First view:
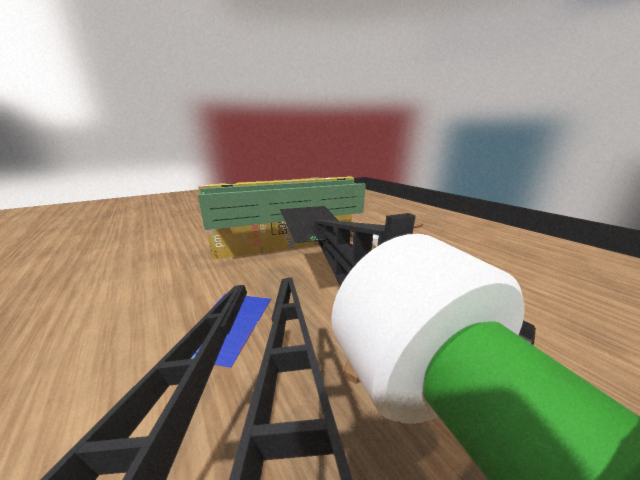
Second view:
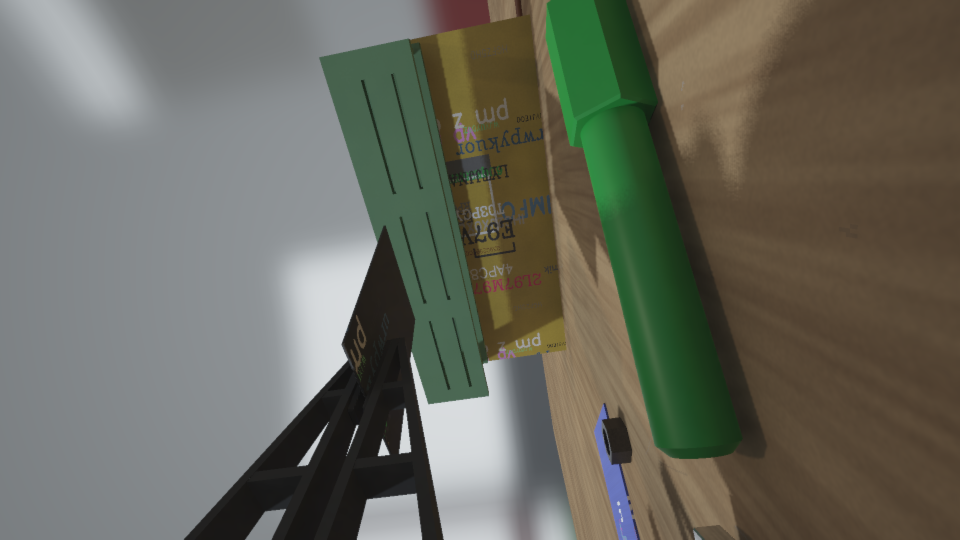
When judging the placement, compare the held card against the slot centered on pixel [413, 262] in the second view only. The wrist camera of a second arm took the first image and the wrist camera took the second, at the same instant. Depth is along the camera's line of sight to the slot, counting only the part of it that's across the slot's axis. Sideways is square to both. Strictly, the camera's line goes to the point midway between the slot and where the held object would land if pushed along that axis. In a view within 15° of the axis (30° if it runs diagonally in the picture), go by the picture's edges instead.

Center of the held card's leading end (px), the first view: (302, 207)
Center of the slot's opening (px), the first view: (290, 202)
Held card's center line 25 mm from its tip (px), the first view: (308, 215)
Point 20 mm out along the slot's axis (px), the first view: (294, 206)
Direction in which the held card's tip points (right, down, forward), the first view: [-0.29, -0.44, 0.85]
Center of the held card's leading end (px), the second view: (400, 275)
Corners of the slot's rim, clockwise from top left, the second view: (399, 217), (402, 217), (426, 302), (423, 303)
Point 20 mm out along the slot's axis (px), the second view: (408, 278)
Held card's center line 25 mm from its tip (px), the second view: (394, 303)
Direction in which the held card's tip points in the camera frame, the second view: [-0.07, -0.48, 0.88]
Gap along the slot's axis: 30.5 mm
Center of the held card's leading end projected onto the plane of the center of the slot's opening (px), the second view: (410, 250)
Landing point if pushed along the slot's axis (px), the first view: (296, 201)

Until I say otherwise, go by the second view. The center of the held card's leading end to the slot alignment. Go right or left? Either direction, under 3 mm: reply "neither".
Right

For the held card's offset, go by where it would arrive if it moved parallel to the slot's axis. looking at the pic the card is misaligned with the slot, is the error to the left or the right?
to the left

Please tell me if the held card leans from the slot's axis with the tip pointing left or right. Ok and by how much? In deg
5° left

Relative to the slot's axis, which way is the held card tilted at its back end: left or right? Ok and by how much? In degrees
5° right

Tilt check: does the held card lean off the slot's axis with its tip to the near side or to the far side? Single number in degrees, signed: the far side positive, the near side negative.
-1

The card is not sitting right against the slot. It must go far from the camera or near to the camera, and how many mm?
Far from the camera, by 6.3 mm.

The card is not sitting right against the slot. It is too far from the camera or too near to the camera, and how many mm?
Too near to the camera, by 6.3 mm.
